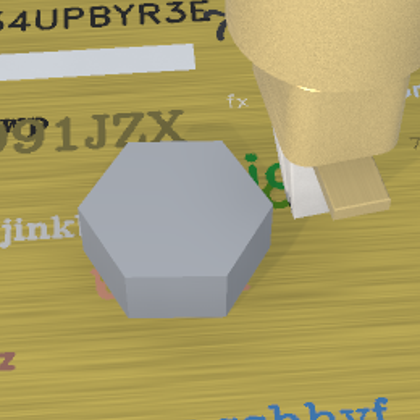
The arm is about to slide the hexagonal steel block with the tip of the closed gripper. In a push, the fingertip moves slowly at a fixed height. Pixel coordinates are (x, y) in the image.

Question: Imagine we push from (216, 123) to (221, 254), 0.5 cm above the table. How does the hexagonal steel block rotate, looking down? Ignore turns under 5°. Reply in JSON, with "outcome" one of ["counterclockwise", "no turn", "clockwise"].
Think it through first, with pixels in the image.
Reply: In the image, it goes mostly down.
The center of mass is at (176, 228). Projected to the push's height, it's at (176, 240).
The push's line passes right of the center of mass.
Pushing down, right of the center of mass, turns it clockwise.
Answer: {"outcome": "clockwise"}
